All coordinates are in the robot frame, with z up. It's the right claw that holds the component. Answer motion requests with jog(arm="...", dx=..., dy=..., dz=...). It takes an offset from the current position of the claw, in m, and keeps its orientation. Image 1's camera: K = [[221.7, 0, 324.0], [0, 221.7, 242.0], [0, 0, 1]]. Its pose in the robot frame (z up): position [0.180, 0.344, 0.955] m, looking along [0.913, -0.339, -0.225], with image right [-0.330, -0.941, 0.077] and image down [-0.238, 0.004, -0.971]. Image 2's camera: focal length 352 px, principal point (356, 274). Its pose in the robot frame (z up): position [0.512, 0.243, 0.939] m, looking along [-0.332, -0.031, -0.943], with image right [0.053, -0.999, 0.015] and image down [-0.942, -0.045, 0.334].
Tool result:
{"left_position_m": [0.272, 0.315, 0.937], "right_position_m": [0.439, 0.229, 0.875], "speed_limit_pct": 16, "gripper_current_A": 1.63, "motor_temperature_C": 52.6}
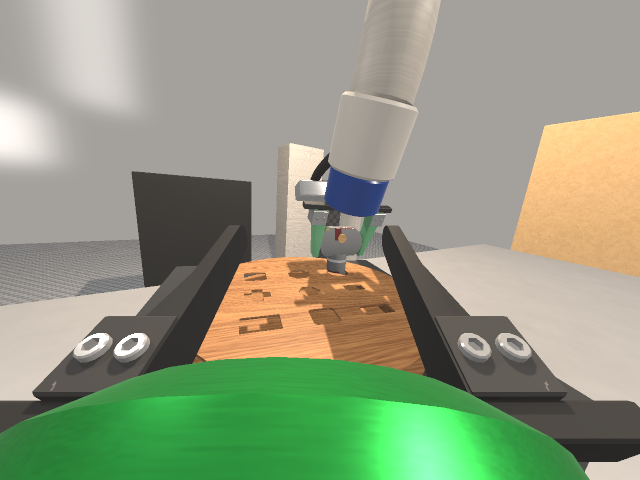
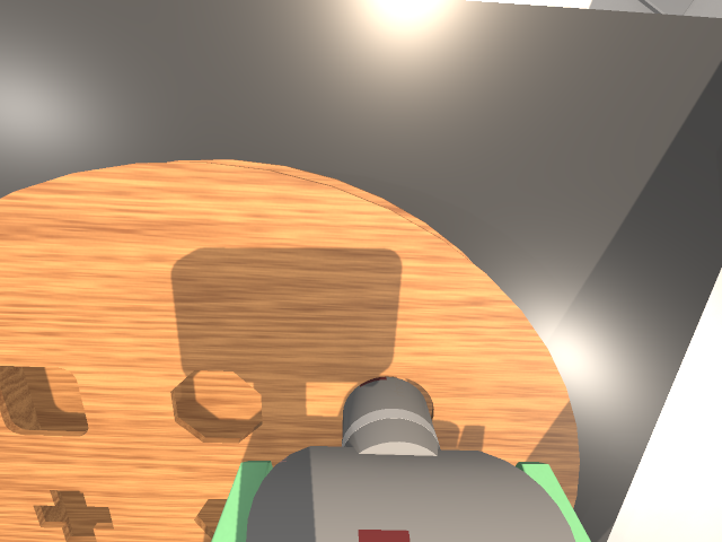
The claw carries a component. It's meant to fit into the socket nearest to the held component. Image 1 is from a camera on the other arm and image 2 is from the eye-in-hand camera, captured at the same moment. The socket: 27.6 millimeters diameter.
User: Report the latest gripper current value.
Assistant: 1.63 A
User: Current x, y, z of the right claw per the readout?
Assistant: [0.439, 0.229, 0.875]
